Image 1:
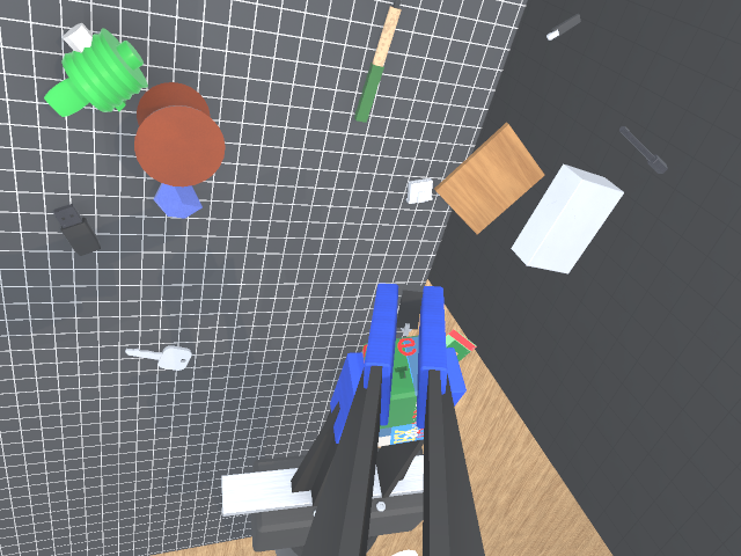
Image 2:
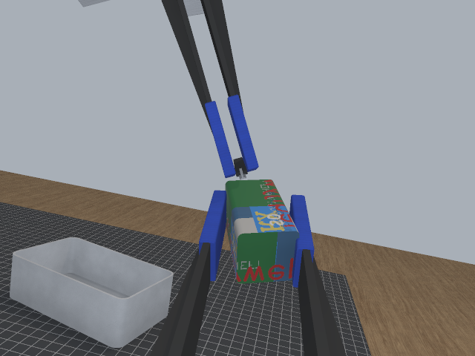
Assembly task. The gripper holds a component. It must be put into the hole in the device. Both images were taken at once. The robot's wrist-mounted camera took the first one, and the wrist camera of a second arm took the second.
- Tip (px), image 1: [405, 332]
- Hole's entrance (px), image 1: [401, 372]
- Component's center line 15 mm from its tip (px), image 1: [410, 307]
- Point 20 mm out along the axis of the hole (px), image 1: [404, 345]
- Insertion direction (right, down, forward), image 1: [0.00, 0.57, 0.82]
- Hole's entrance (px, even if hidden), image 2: [249, 195]
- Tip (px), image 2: [242, 177]
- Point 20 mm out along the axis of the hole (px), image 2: [243, 178]
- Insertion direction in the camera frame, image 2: [0.13, 0.42, -0.90]
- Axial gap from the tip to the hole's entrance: 25.3 mm
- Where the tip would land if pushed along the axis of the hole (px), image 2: [249, 198]
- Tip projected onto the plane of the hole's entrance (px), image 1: [402, 368]

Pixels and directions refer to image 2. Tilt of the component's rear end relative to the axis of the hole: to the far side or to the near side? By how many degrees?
1 degree to the far side

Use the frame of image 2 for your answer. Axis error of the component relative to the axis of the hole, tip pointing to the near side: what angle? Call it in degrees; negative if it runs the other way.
1

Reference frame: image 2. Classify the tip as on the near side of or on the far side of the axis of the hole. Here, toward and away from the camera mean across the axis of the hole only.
Far side

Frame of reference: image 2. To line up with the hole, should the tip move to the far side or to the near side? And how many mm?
1.7 mm to the near side
